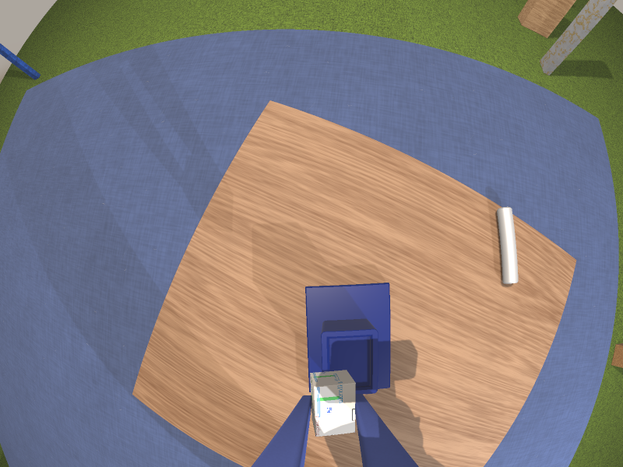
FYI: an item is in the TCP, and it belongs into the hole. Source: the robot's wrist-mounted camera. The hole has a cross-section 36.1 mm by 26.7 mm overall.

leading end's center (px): (328, 394)
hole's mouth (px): (350, 364)
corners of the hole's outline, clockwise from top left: (328, 339), (370, 336), (370, 387), (330, 389)
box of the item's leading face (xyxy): [310, 369, 346, 418]
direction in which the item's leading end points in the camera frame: [-0.09, 0.15, 0.98]
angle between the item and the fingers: 10°
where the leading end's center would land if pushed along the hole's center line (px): (329, 377)
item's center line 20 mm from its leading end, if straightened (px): (328, 411)
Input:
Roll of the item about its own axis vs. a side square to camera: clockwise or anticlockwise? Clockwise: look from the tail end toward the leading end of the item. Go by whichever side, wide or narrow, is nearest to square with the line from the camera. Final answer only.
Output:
clockwise
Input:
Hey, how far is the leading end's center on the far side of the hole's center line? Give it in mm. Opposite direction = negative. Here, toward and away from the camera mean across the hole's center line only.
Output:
7.6
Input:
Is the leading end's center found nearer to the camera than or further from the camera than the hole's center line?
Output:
further
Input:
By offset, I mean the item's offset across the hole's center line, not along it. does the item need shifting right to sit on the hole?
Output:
yes
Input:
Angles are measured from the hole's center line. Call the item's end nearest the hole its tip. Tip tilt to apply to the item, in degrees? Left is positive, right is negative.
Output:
-9°
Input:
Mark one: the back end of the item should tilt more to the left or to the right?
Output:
left
